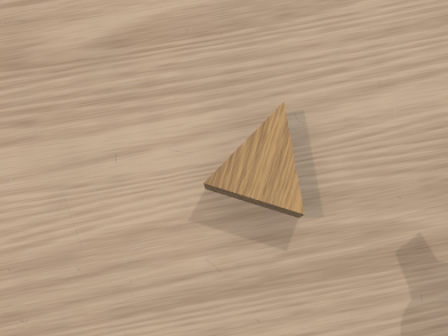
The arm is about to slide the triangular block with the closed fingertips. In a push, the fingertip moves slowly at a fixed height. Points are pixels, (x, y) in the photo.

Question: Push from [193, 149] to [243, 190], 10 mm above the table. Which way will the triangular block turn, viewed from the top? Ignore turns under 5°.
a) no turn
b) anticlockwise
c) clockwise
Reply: b
